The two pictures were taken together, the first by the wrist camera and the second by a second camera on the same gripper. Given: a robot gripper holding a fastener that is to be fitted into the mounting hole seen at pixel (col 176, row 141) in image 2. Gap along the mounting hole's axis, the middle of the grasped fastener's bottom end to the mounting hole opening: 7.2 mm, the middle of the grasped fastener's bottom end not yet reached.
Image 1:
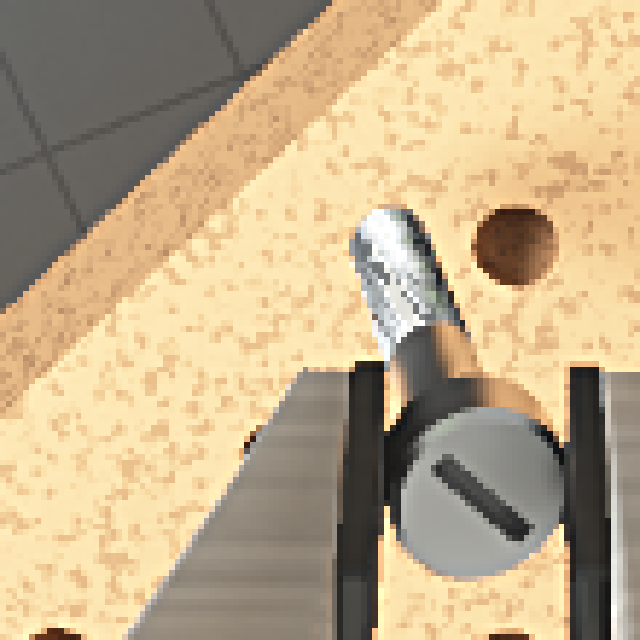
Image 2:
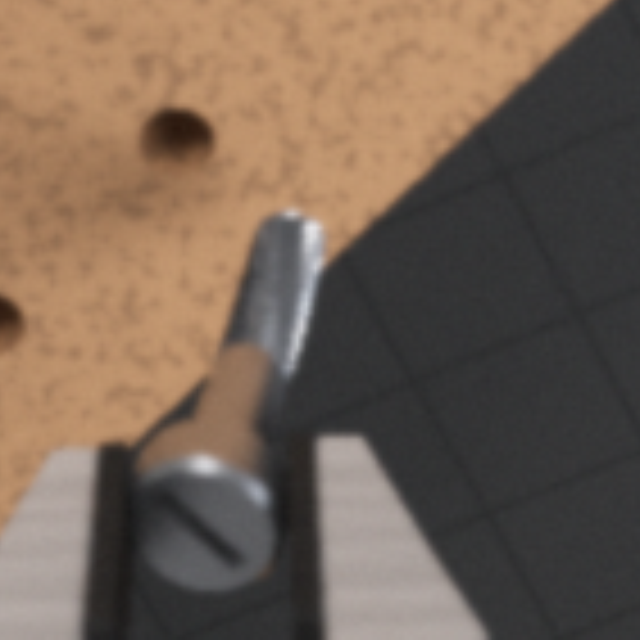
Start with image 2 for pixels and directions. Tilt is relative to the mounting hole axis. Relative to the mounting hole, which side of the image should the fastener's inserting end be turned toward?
Left
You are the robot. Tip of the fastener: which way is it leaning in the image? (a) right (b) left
a
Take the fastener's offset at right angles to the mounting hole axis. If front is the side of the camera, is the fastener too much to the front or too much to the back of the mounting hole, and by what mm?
Too much to the back, 3.3 mm.
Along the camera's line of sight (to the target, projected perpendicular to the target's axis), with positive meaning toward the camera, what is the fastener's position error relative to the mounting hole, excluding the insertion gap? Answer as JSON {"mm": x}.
{"mm": -3.3}
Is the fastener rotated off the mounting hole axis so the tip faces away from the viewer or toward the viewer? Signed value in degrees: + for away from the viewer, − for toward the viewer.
-1
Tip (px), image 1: (389, 242)
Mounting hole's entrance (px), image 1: (515, 246)
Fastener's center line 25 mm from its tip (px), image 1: (467, 457)
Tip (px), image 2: (290, 239)
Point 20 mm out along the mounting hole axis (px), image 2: (171, 312)
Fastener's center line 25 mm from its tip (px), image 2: (216, 482)
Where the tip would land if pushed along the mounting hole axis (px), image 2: (288, 181)
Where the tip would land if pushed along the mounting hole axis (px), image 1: (393, 190)
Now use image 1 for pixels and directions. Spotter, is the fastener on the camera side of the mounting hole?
Yes
